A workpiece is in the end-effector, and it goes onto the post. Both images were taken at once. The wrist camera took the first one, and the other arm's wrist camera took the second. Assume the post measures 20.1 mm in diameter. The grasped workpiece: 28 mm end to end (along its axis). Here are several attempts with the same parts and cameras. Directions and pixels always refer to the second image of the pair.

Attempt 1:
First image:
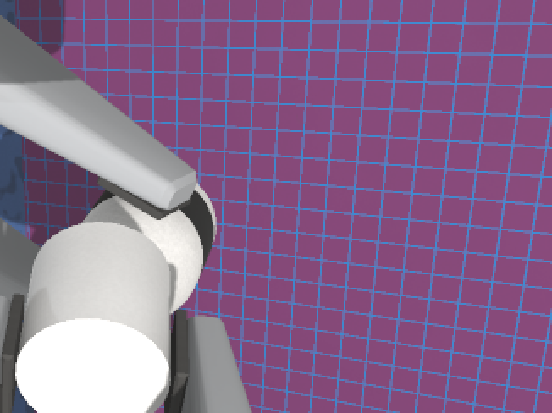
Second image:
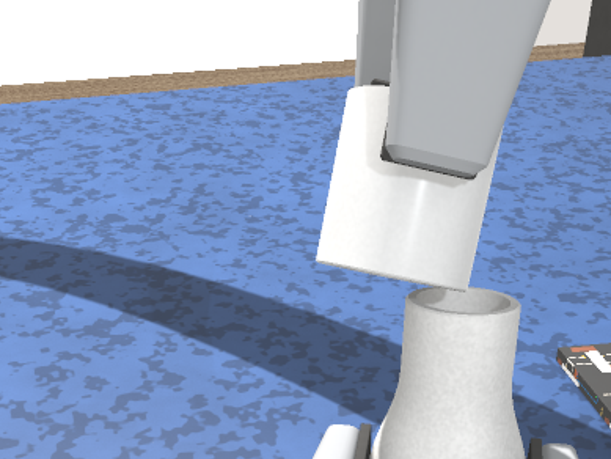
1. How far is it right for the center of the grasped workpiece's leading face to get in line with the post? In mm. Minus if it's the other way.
+12.7

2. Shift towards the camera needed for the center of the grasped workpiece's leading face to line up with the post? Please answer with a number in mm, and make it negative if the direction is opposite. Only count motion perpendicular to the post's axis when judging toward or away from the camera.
-2.8
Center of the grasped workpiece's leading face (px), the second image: (391, 277)
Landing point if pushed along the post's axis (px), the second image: (389, 298)

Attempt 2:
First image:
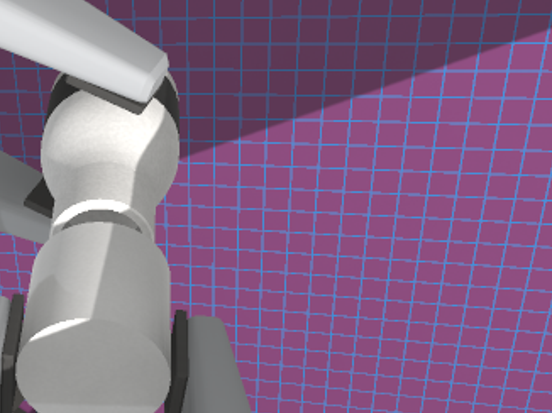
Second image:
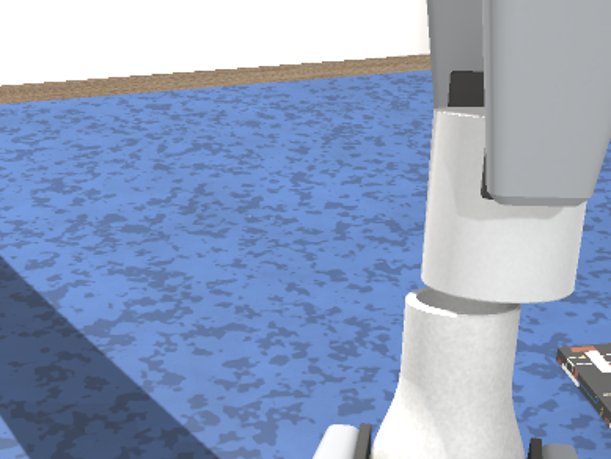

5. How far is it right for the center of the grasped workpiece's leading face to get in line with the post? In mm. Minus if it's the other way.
-5.4

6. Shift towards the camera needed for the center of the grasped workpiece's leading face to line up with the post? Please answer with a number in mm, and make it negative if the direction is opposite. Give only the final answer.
+2.0
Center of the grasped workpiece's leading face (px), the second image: (496, 283)
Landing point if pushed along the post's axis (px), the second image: (494, 299)

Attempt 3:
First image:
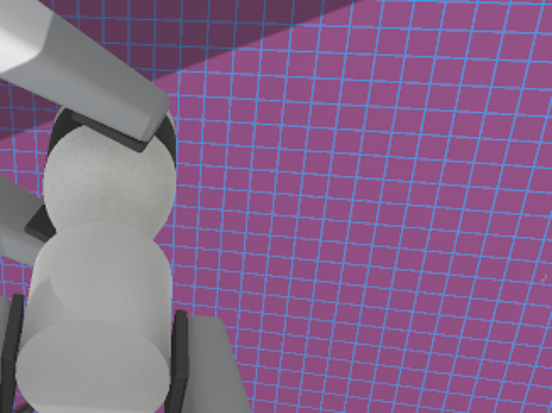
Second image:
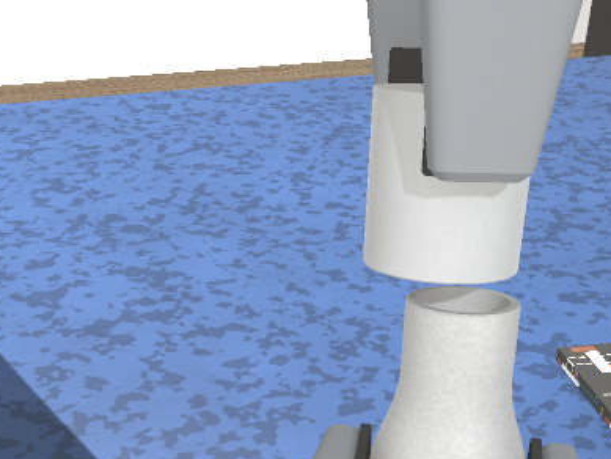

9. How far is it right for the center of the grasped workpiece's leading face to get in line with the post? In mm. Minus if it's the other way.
+4.5

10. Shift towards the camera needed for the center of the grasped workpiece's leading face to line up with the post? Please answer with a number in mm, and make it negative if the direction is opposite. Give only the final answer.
-1.3
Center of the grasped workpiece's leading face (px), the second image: (439, 265)
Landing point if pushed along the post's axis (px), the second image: (436, 299)
